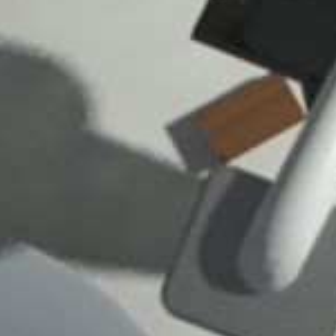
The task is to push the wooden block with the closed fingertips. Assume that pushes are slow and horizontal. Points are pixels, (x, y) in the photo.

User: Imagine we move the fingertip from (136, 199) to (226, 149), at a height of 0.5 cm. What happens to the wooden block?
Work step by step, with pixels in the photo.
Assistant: In the photo, it goes mostly right.
The center of mass is at (251, 116).
The push's line passes below the center of mass.
Pushing right, below the center of mass, turns it counterclockwise.
Answer: It slides, and turns counterclockwise by about 15° (seen from above).
